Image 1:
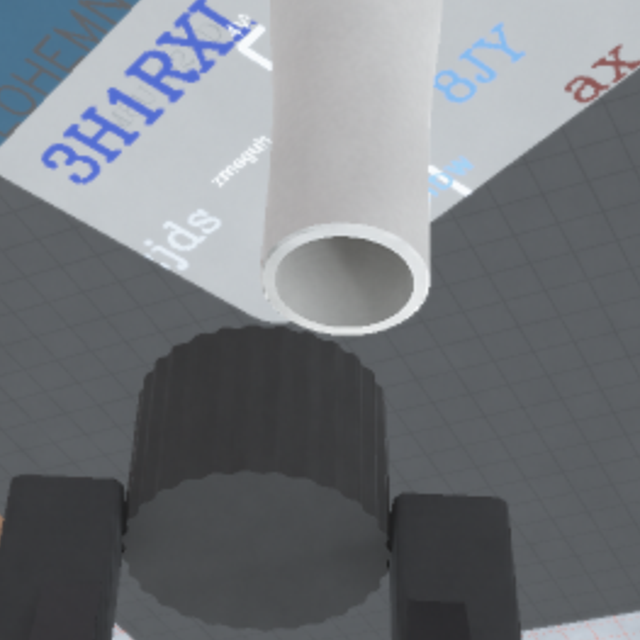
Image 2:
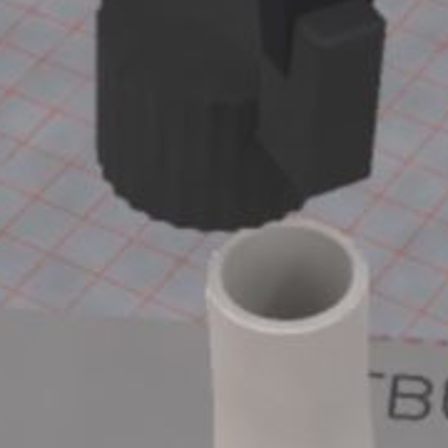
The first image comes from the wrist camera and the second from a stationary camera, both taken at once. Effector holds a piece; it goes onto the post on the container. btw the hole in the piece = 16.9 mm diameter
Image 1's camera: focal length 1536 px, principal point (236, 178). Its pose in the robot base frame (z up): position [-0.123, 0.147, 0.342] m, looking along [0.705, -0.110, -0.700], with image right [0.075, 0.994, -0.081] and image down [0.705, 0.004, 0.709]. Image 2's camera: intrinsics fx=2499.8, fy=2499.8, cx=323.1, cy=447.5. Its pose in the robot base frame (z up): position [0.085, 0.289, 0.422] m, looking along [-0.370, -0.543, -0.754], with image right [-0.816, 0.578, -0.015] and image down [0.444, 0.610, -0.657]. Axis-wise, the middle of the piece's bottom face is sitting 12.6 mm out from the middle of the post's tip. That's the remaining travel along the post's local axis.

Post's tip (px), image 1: (344, 283)
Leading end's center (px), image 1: (262, 409)
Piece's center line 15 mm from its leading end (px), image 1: (255, 547)
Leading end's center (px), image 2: (213, 152)
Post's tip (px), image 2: (287, 272)
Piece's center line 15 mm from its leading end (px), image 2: (218, 30)
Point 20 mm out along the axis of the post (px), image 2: (281, 120)
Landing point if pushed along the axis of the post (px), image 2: (219, 245)
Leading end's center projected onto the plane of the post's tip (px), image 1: (270, 304)
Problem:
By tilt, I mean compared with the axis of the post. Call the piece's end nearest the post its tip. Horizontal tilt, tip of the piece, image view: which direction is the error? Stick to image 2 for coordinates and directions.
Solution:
Left
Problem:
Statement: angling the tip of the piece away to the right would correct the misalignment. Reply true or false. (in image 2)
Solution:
true
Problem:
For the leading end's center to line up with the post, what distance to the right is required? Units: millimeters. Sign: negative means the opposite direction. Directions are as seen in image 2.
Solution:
6.6
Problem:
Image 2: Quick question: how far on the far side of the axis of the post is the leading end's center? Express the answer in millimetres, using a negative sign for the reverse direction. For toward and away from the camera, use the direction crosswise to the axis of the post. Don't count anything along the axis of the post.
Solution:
4.4
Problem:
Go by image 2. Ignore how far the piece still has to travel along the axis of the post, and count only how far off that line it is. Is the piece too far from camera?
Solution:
Yes
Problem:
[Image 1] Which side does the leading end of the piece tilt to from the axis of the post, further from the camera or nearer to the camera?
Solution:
Further
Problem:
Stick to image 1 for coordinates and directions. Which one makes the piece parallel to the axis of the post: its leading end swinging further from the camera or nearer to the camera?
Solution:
Nearer
